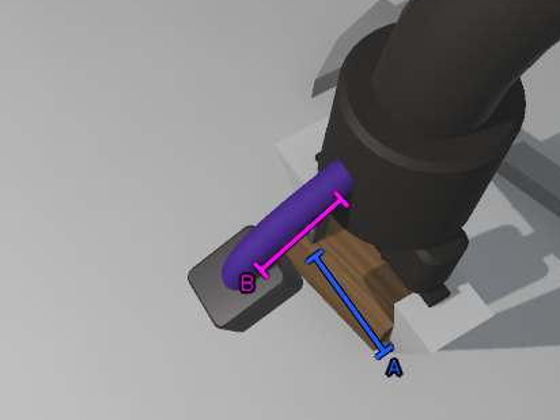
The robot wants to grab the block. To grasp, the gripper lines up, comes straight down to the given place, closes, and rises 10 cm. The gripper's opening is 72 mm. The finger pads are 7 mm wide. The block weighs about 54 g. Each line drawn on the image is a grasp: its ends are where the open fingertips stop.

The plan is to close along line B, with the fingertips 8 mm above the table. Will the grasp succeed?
Yes.
